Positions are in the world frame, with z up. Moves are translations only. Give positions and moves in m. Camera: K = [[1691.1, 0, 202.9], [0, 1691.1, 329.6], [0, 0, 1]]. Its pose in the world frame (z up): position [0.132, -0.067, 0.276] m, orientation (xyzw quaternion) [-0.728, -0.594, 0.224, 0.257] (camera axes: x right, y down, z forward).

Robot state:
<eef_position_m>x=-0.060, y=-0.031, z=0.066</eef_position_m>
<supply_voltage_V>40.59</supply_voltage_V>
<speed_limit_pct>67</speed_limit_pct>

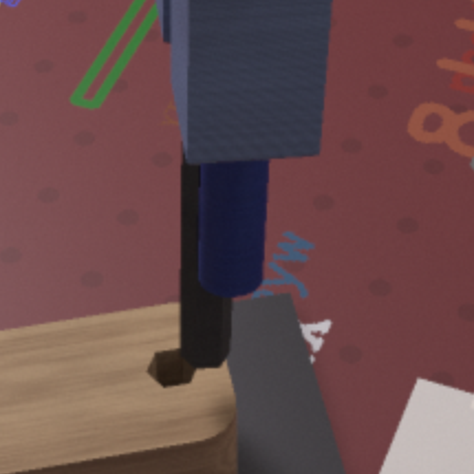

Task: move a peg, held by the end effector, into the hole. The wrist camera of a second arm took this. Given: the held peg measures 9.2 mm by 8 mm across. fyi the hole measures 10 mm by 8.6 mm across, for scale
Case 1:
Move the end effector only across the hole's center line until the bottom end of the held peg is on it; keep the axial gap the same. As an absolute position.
x=-0.065, y=-0.036, z=0.066
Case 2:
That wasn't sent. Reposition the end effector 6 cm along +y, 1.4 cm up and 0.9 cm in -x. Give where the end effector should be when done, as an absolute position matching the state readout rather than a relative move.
x=-0.069, y=0.029, z=0.080
